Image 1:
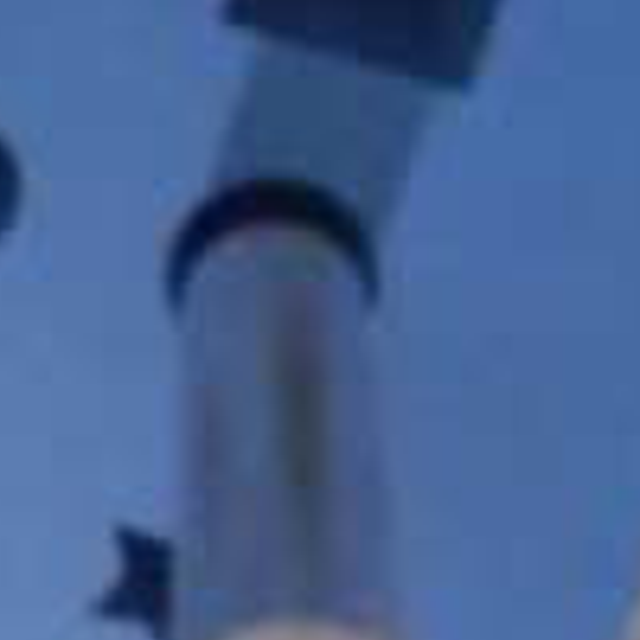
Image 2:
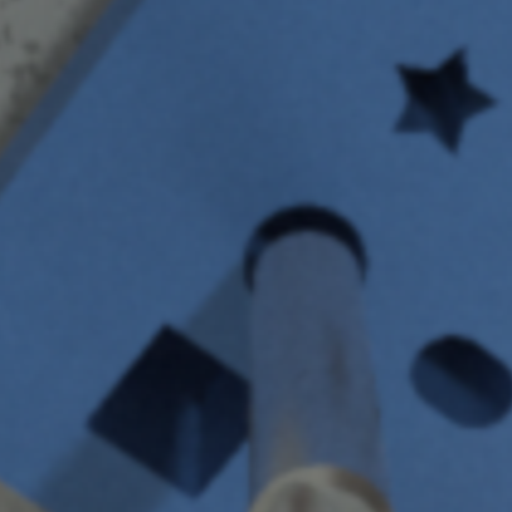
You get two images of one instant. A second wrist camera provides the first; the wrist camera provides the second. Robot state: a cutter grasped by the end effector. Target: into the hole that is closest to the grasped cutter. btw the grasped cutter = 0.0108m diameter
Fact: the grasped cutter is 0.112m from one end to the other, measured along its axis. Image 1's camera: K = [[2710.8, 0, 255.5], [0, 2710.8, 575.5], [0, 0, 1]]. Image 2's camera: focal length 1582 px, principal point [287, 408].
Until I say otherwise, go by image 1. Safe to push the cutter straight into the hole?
Yes. It's lined up and straight, so slide it straight in.
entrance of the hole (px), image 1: [272, 278]
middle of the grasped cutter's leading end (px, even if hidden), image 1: [273, 307]
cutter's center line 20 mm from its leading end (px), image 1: [280, 448]
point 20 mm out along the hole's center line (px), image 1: [279, 412]
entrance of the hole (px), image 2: [305, 264]
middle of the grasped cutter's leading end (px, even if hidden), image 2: [306, 279]
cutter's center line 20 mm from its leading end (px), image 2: [311, 362]
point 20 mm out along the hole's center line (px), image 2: [309, 343]
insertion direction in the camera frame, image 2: [-0.01, -0.44, 0.90]
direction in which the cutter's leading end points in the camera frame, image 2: [-0.01, -0.44, 0.90]
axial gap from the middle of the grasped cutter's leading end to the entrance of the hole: 4.5 mm
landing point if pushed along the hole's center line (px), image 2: [305, 263]
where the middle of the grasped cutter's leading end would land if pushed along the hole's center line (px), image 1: [271, 280]
